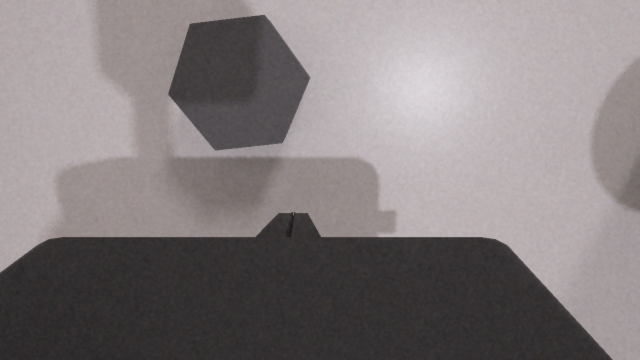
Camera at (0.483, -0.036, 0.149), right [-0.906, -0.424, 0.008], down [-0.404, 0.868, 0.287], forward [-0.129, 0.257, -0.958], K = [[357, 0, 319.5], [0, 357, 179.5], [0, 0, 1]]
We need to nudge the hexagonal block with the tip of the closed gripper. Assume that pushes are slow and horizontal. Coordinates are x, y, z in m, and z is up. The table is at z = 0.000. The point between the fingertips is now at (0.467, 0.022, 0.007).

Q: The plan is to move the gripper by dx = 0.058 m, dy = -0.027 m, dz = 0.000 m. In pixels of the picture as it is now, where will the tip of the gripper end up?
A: (185, 101)

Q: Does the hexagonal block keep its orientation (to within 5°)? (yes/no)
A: no

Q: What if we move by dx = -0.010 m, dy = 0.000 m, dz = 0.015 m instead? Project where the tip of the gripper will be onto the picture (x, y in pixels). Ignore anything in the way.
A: (314, 243)

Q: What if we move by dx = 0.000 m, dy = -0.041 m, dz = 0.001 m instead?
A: (335, 131)
